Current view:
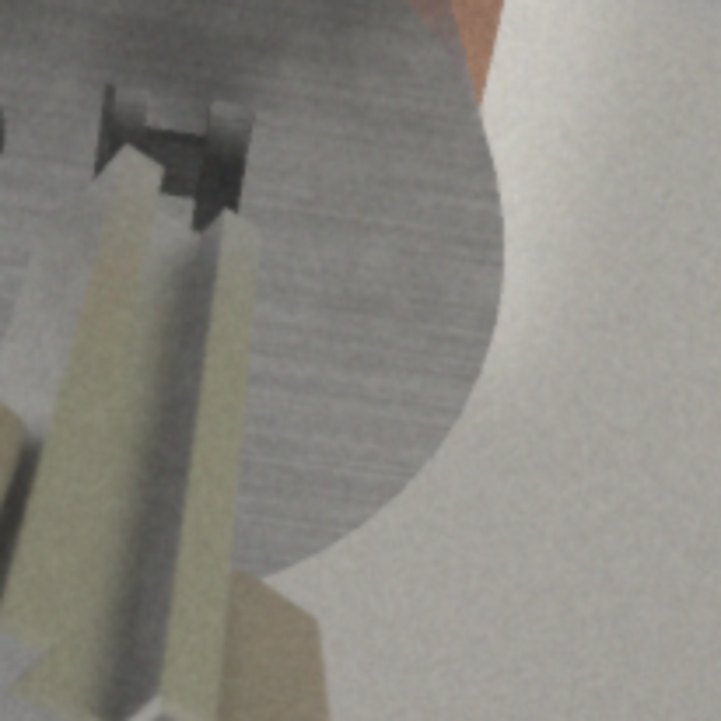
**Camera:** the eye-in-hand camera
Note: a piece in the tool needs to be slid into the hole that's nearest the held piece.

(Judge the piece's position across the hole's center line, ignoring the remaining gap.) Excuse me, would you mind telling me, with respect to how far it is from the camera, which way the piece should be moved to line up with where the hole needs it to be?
Farther from the camera
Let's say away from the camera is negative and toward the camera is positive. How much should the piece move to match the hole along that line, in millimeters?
-1 mm
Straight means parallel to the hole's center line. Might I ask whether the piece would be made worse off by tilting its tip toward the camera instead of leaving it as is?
Yes
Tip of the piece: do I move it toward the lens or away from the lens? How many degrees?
Away from the lens, 7°
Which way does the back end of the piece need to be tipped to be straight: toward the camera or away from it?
The back end needs to be tipped toward the camera.
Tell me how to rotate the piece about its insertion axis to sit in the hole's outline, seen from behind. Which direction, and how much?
Counterclockwise, 29 degrees
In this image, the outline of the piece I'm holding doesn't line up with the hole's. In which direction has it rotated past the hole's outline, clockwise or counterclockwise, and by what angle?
Clockwise, 29°.
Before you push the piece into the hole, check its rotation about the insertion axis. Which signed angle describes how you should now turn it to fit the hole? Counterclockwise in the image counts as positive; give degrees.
+29°
